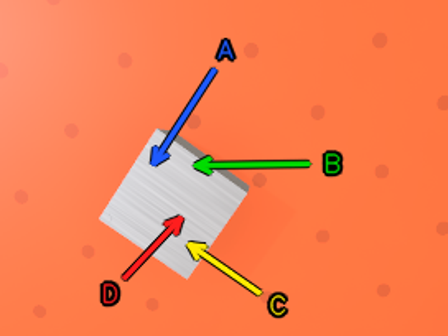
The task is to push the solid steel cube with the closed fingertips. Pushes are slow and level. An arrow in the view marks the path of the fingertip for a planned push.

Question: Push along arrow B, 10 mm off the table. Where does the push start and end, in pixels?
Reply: From (308, 163) to (196, 165)

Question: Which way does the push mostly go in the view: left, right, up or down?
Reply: left

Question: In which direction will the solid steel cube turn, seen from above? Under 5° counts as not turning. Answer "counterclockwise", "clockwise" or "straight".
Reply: counterclockwise
